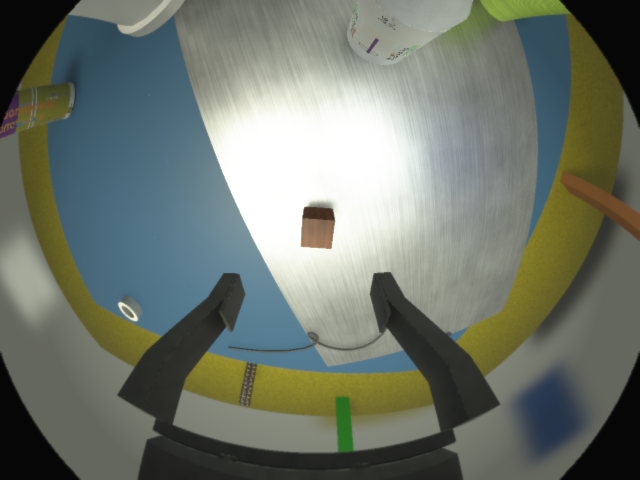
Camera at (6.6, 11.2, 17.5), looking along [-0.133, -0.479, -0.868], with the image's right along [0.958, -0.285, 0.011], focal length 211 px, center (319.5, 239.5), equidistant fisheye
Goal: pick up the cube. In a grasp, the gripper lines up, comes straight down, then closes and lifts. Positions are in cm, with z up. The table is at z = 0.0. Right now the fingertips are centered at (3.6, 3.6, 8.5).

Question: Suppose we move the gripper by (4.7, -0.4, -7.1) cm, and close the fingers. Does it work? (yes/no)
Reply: no
